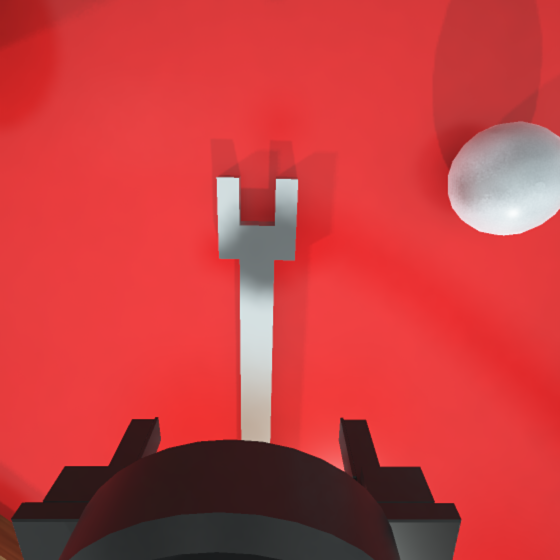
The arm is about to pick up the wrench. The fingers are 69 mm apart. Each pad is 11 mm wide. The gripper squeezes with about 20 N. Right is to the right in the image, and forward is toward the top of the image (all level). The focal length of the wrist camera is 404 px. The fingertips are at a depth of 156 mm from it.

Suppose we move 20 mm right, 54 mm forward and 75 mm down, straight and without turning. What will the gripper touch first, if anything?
Nothing

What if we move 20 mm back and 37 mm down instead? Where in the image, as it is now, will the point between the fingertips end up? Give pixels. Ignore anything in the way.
(255, 409)

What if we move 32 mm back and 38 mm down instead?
(256, 428)

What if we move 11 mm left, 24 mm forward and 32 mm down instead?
(228, 333)

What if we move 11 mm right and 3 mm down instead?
(277, 422)

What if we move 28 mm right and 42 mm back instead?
(317, 508)

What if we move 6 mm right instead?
(266, 428)

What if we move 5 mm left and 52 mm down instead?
(245, 357)
